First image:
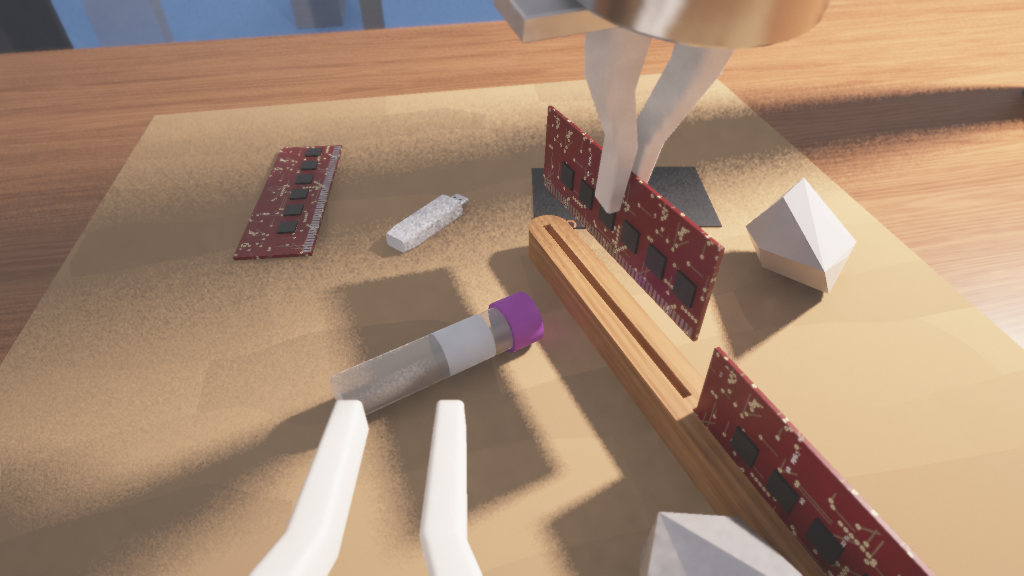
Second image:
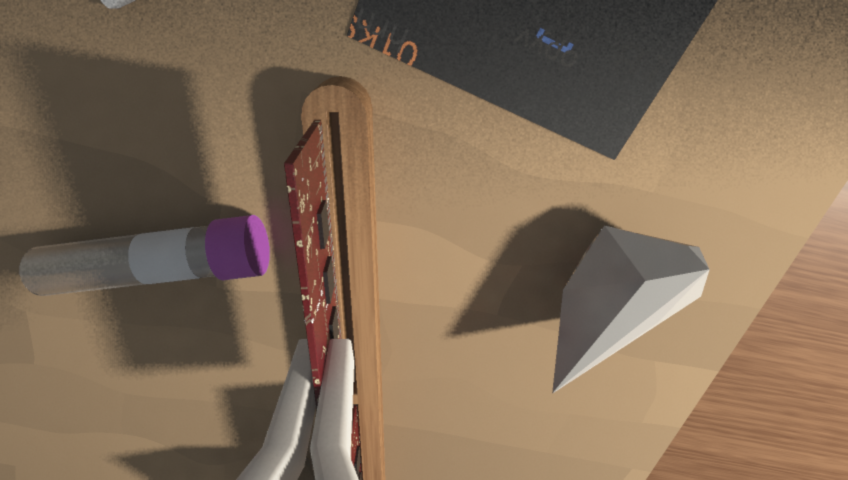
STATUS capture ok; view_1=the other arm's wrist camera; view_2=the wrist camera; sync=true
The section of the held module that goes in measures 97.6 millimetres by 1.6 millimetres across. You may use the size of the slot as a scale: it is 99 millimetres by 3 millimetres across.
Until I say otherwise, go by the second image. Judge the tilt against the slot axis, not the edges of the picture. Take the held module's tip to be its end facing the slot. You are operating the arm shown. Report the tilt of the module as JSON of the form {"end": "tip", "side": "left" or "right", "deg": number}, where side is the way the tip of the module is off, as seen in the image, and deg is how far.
{"end": "tip", "side": "left", "deg": 2}
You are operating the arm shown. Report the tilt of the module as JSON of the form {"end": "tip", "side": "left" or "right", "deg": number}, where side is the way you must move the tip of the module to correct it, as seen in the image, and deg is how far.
{"end": "tip", "side": "right", "deg": 2}
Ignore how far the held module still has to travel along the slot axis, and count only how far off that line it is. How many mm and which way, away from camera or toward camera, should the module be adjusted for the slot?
3.2 mm away from the camera.
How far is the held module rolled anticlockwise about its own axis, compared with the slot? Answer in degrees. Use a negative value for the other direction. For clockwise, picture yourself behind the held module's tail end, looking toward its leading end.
1
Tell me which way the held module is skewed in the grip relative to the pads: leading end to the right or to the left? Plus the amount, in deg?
Left, 3°
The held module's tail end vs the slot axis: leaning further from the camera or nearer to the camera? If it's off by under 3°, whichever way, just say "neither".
neither
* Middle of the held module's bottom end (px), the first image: [607, 249]
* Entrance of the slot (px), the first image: [605, 296]
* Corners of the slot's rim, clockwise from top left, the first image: [544, 227], [550, 225], [689, 391], [680, 395]
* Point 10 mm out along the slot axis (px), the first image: [608, 275]
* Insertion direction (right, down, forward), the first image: [0.00, 0.76, 0.65]
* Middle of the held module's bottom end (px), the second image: [335, 301]
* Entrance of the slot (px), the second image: [344, 275]
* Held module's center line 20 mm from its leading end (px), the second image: [325, 349]
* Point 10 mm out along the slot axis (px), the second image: [339, 293]
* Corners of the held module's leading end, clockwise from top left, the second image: [315, 130], [322, 130], [350, 426], [344, 426]
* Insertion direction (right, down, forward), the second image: [0.00, -0.46, 0.89]
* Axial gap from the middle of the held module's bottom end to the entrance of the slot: 19.0 mm
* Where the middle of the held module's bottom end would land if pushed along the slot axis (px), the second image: [345, 266]
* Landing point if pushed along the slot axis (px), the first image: [602, 291]
